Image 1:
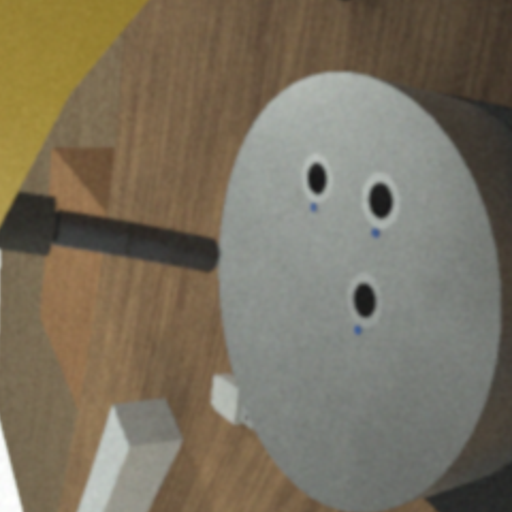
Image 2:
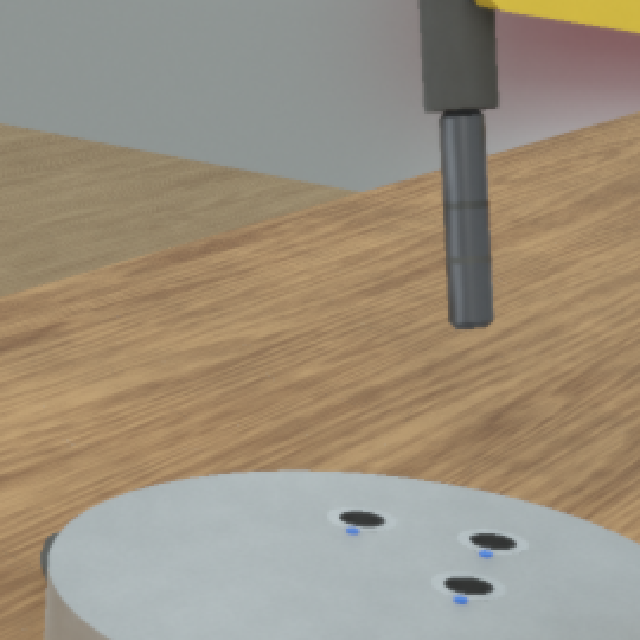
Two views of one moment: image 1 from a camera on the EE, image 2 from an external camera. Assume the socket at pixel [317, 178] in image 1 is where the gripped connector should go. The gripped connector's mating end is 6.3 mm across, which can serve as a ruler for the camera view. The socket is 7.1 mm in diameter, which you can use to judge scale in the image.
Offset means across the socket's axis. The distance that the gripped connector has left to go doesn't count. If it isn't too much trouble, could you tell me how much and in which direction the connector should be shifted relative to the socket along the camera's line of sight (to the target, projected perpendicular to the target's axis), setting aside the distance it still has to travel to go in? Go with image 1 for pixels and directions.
11.7 mm away from the camera

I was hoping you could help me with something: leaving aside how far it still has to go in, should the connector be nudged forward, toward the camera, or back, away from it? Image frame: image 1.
back

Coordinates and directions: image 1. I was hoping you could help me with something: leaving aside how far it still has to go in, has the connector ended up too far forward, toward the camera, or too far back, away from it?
forward

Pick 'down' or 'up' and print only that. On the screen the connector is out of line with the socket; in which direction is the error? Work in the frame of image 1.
down

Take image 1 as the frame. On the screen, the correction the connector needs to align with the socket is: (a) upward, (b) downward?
(a) upward

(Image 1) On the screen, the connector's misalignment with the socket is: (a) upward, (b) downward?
(b) downward

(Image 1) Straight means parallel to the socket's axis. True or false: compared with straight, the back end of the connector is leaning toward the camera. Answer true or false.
false

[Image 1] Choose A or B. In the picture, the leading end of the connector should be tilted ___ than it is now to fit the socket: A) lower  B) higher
B

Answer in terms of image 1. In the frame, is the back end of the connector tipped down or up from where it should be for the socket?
up
